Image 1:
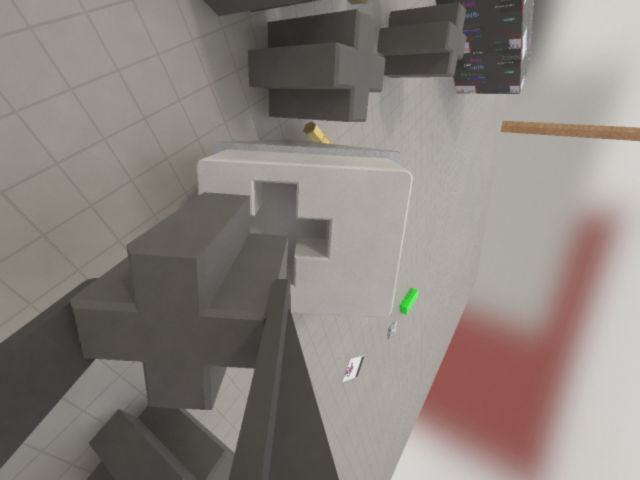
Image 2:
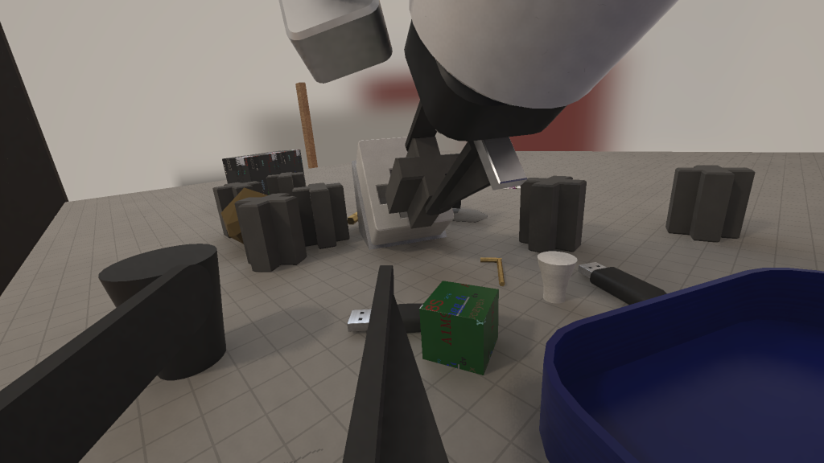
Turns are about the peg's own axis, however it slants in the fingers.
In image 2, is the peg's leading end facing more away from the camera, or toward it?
Away

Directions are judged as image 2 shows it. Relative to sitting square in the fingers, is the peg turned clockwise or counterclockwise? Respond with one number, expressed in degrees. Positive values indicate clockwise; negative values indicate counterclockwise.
+4.1

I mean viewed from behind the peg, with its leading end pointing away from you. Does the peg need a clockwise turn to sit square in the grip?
No
